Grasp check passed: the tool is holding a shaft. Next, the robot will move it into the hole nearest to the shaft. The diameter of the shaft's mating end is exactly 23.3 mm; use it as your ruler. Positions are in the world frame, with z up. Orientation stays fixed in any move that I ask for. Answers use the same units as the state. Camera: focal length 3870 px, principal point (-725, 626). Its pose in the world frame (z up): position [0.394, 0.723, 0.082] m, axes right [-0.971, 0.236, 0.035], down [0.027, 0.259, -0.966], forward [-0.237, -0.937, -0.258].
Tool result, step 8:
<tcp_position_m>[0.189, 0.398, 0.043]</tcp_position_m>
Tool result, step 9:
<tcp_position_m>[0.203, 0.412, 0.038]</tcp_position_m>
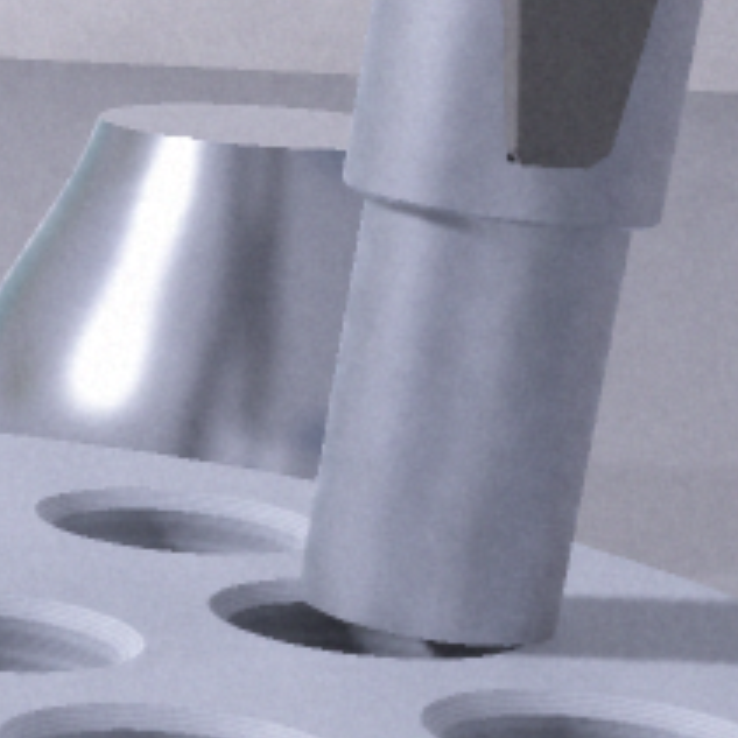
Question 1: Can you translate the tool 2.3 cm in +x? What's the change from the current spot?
[0.023, 0.000, 0.000]
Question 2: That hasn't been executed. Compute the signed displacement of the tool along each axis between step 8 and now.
[0.014, 0.014, -0.005]
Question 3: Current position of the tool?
[0.203, 0.412, 0.038]
